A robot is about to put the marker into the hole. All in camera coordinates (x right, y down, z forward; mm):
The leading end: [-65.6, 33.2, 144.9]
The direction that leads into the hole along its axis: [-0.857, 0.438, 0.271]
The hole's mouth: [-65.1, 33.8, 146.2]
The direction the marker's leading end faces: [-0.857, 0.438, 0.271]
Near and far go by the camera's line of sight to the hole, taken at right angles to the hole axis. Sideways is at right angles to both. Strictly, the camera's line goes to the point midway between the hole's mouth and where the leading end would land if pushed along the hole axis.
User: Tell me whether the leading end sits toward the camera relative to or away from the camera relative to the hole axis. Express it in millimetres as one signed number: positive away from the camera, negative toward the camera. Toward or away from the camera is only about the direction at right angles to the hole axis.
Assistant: -1.3
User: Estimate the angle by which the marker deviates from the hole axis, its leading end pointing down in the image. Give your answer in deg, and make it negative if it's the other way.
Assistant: 0
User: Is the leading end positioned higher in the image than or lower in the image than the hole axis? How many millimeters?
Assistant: 0.8 mm higher
